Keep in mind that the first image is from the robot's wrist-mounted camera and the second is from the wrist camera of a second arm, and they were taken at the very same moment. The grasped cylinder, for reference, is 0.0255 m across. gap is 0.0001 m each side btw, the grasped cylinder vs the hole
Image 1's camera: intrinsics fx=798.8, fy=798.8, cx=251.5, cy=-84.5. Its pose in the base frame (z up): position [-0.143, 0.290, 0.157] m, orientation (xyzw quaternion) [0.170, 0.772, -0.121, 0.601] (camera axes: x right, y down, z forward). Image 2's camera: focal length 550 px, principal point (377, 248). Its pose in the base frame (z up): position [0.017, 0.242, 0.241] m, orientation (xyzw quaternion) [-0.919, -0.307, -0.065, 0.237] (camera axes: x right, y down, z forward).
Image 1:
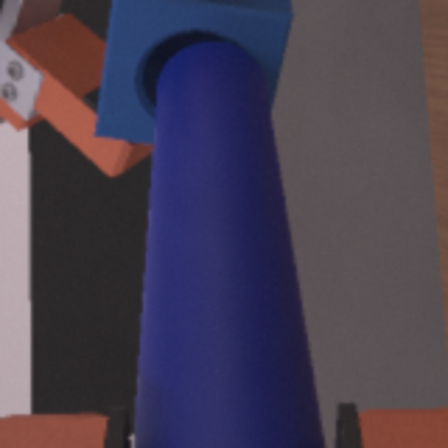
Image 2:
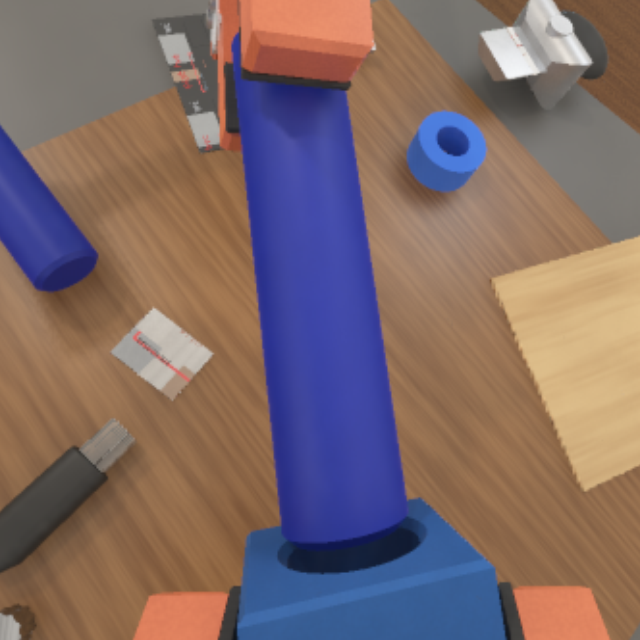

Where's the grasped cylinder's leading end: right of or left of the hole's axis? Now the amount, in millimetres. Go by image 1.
3.7 mm right
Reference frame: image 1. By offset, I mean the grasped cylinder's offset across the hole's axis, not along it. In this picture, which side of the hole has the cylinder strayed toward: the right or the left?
It has strayed toward the right.
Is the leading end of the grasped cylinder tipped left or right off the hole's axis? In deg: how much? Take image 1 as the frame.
3° left
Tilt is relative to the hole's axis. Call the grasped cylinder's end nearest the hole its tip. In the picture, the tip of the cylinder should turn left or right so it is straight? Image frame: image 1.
right
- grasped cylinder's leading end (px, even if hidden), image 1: (211, 84)
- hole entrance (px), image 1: (196, 82)
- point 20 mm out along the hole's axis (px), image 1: (192, 133)
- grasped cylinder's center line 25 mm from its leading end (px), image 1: (214, 151)
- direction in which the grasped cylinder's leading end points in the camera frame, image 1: [-0.07, -0.35, 0.93]
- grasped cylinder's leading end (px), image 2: (347, 531)
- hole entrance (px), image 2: (352, 540)
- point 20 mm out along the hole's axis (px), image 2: (340, 433)
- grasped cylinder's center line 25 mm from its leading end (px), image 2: (331, 403)
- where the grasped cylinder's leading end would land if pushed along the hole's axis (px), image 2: (347, 534)
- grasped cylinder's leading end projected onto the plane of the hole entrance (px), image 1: (211, 83)
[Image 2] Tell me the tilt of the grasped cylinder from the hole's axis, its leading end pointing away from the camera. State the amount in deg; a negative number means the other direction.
-3
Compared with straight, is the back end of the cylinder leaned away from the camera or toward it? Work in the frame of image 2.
Away from the camera
